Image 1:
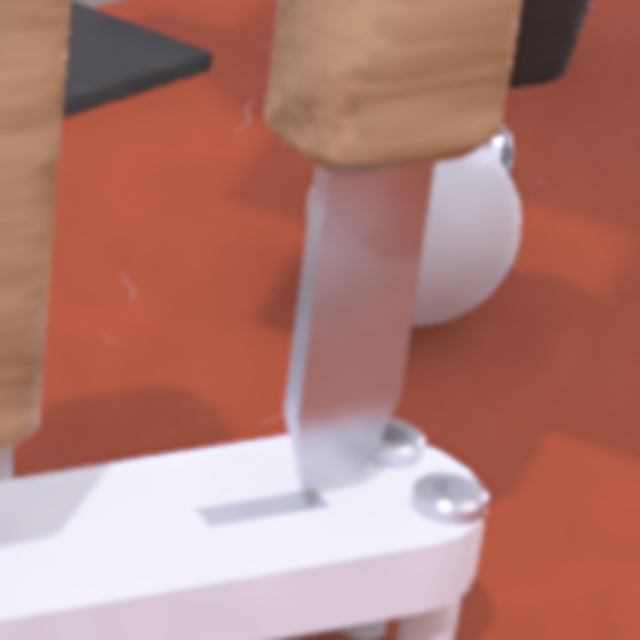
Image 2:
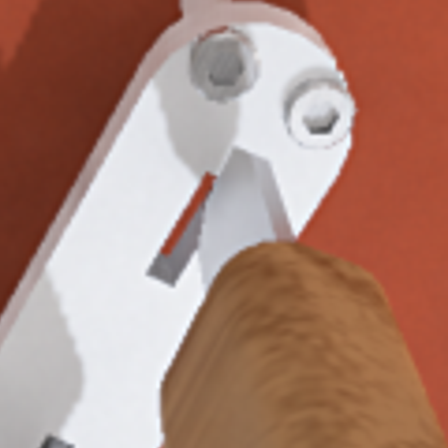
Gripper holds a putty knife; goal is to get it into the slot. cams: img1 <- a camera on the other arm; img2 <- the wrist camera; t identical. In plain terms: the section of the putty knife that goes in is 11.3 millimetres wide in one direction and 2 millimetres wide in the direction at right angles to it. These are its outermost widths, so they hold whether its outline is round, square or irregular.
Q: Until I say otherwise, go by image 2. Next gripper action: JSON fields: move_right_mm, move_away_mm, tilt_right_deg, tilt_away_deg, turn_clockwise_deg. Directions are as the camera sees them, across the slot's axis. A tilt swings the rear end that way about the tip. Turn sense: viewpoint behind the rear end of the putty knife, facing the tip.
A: {"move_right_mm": -4.5, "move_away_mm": 5.7, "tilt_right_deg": 0, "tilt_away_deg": 0, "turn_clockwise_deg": 5}
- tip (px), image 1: (332, 478)
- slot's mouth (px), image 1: (262, 507)
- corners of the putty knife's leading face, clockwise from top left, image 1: (299, 482), (357, 469), (364, 474), (306, 487)
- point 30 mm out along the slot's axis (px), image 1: (299, 215)
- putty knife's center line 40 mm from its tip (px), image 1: (387, 80)
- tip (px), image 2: (224, 175)
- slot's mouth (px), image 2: (189, 231)
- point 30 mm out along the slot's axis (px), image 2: (217, 382)
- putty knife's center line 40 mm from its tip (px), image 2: (277, 385)
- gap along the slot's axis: 1.7 mm
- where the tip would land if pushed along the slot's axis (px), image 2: (222, 169)
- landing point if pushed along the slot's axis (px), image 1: (329, 493)
